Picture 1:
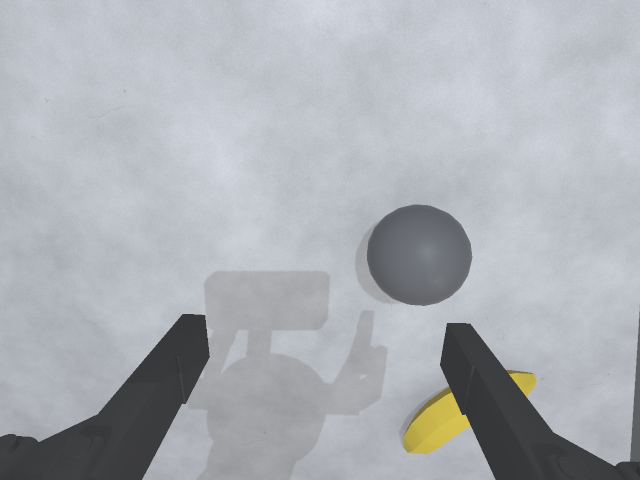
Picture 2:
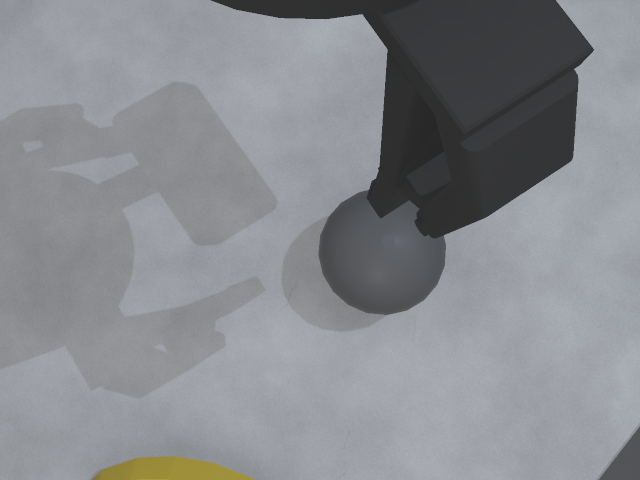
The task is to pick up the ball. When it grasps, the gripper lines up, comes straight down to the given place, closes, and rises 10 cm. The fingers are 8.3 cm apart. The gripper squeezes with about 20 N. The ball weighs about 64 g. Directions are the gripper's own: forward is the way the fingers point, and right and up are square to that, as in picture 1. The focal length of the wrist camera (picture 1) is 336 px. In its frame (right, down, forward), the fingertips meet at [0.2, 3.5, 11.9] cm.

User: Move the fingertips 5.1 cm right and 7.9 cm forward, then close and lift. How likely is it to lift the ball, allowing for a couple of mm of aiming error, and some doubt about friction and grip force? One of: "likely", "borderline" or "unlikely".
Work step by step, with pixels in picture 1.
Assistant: Open fingertips: [343, 256] and [490, 261]
Their height above the table: 3.7 cm
Way in: clear.
The fingers overlap it by 2.2 cm from their tips.
Width at the pads: 5.6 cm
Once gripped, the pads press on it about 10° from head-on.
Weight: about 64 g
Center of mass: [417, 254], 0.1 cm horizontally from the middle of where it's gripped
The pads can hold that.
Answer: likely

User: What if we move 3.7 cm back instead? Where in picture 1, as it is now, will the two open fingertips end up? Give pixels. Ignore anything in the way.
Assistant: [156, 425] and [490, 438]

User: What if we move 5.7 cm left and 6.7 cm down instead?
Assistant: [90, 463] and [285, 472]

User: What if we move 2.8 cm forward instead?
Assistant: [230, 297] and [422, 303]

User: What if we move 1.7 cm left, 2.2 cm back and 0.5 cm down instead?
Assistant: [127, 394] and [405, 404]

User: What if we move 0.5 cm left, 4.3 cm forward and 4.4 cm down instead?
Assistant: [234, 357] and [394, 363]

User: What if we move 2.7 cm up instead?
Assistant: [199, 265] and [455, 273]

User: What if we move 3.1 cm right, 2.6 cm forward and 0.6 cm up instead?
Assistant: [302, 289] and [501, 295]

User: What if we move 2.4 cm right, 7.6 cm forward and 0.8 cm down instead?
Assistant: [296, 269] and [441, 274]
